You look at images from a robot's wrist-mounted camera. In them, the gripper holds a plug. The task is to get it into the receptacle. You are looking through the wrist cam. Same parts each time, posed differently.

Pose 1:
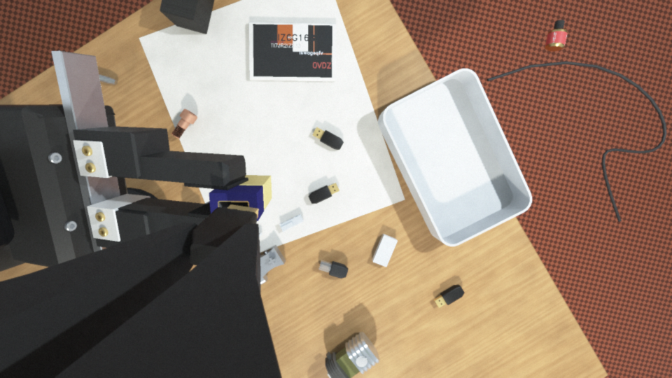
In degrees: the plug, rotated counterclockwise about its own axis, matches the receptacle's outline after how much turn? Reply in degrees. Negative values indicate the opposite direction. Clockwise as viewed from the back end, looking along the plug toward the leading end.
8
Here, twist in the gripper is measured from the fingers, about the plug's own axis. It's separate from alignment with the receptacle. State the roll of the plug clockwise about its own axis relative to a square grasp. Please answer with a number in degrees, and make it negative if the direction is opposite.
8
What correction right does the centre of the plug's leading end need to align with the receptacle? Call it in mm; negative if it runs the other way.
-4.5
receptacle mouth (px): (233, 207)

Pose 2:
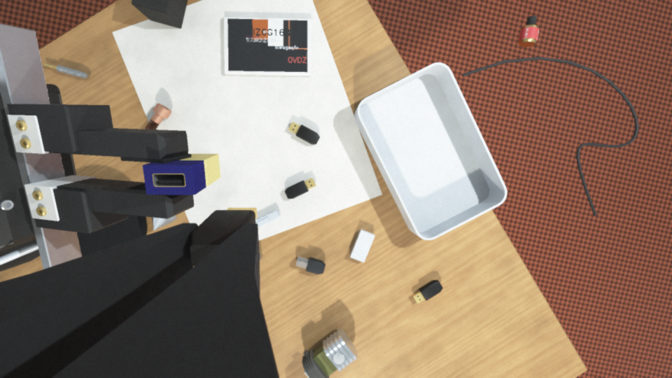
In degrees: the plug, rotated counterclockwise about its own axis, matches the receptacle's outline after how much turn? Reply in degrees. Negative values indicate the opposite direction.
0
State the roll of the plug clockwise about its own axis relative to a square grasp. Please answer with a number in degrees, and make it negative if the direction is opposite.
0
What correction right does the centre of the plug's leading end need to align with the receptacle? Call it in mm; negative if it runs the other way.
-29.6
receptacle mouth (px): (169, 180)

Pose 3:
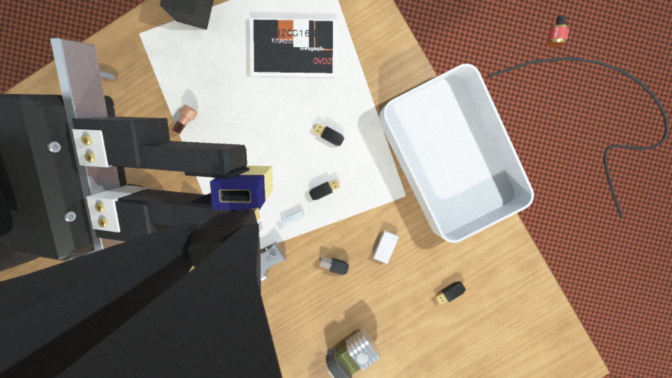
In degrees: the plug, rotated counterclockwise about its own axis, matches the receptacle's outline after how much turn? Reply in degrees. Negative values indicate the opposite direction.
-10
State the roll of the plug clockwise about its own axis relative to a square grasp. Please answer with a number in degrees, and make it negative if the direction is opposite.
-10
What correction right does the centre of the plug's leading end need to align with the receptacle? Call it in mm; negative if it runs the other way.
-4.1
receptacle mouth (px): (234, 196)
